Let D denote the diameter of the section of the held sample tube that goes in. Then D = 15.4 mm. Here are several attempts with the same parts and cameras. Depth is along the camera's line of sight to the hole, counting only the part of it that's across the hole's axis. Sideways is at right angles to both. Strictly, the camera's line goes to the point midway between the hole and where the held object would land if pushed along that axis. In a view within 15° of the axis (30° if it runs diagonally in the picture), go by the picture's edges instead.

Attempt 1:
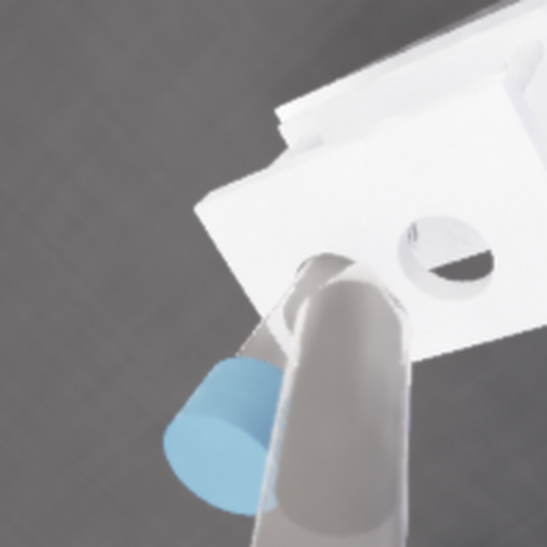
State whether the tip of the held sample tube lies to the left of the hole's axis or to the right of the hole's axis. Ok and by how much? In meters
left, 0.0100 m
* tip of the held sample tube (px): [360, 273]
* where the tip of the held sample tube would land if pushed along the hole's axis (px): [400, 213]

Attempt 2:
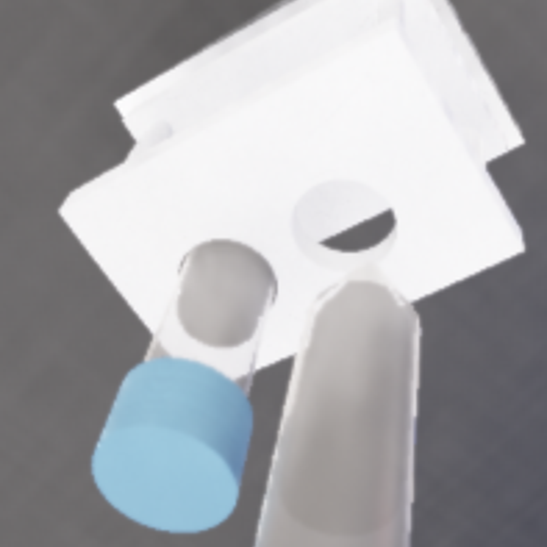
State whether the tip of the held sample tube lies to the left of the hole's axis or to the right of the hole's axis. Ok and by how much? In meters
right, 0.0048 m
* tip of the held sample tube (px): [370, 273]
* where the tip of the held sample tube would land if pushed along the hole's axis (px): [374, 238]

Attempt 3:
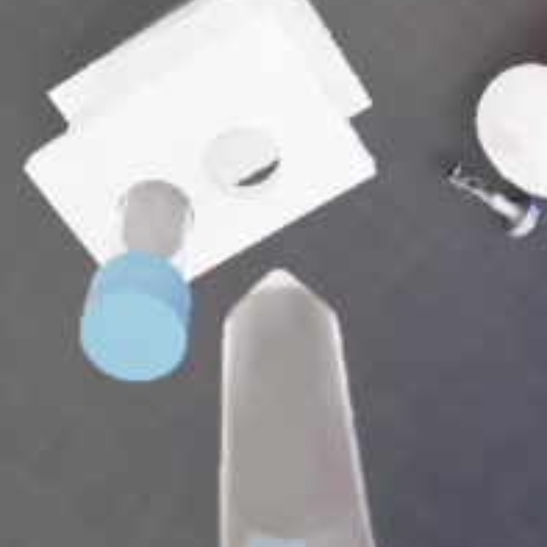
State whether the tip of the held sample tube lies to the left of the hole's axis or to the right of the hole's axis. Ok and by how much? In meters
right, 0.0063 m
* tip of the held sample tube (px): [278, 281]
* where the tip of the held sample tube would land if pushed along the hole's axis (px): [273, 124]

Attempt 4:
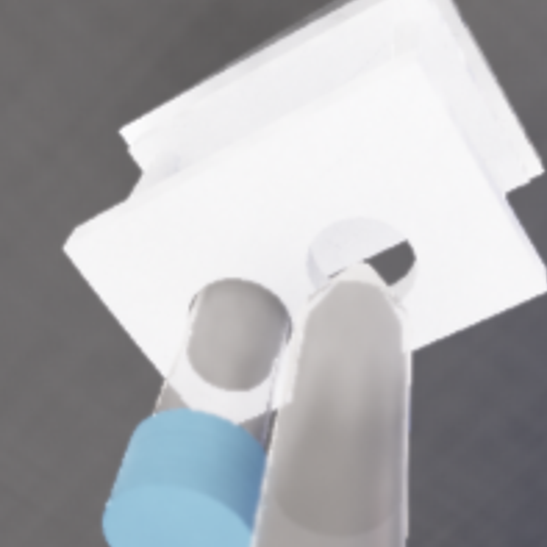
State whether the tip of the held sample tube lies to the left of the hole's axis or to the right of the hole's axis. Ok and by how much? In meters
0.0000 m
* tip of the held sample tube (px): [360, 273]
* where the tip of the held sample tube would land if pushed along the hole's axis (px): [361, 266]

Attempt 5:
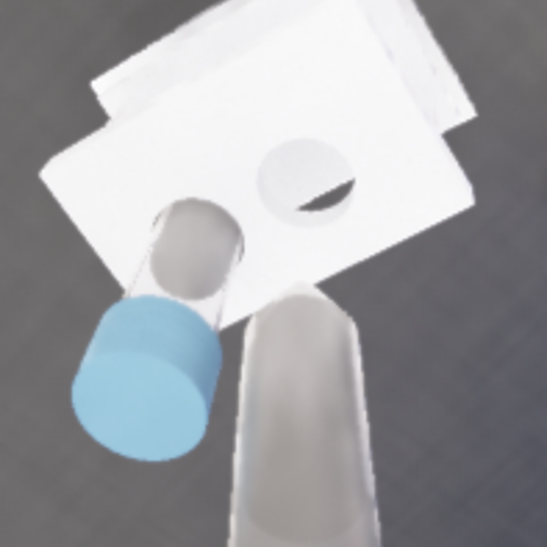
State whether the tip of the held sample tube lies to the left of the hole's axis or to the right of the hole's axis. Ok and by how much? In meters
right, 0.0022 m
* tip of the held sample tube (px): [301, 292]
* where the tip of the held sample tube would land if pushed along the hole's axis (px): [313, 220]

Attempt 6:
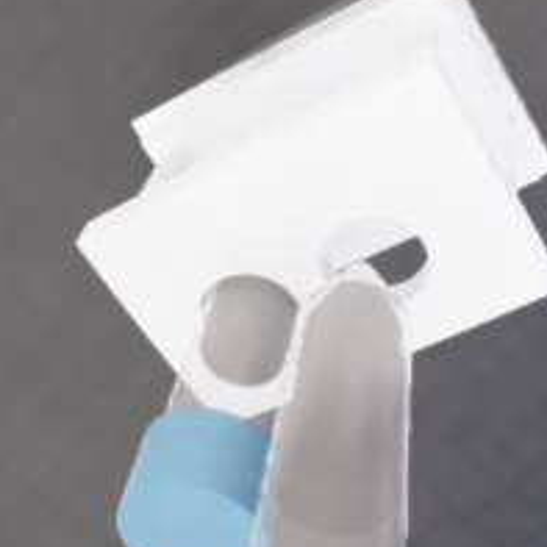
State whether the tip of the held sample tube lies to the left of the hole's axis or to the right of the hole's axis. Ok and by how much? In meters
left, 0.0018 m
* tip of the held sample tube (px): [360, 273]
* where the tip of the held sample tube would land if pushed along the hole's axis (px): [362, 263]

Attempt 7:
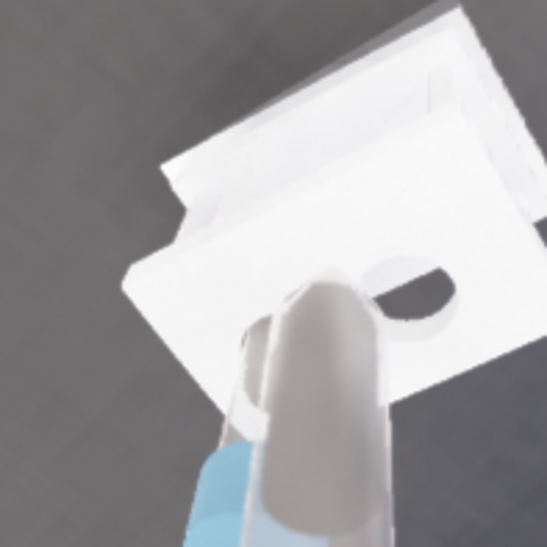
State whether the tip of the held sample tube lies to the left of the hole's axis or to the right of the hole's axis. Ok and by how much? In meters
left, 0.0115 m
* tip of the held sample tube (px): [332, 275]
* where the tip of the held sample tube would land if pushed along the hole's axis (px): [336, 246]
